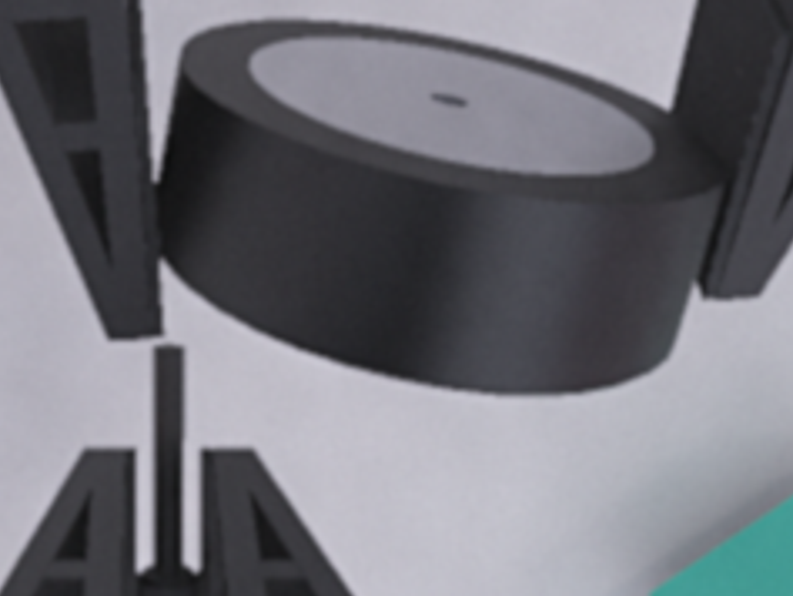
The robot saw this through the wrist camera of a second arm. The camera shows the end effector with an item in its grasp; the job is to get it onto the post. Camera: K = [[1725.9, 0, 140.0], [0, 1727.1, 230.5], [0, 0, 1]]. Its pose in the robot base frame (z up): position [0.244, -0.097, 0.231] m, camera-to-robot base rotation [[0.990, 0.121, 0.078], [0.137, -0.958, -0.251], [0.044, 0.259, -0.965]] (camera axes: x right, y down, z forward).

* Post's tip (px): (168, 347)

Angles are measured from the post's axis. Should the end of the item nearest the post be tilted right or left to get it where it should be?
right

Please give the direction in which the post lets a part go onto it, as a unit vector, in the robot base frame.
[0.13, -0.99, 0.08]
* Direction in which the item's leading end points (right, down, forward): [-0.16, 0.92, 0.36]
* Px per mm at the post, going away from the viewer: 2.7

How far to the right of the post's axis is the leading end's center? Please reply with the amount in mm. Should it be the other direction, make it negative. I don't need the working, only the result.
22

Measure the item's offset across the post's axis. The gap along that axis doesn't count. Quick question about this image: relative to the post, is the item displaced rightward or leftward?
It's displaced rightward.
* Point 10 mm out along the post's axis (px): (169, 244)

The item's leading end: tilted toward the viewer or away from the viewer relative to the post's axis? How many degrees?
Away, 10 degrees

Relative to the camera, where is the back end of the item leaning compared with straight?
Toward the camera

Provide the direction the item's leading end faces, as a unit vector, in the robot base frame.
[-0.02, -0.99, -0.12]
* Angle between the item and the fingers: 29 degrees

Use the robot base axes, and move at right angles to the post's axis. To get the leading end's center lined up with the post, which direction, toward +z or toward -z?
-z
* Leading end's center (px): (407, 275)

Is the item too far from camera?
No
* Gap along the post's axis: 8 mm
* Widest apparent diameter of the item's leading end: 538 px
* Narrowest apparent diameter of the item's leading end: 190 px
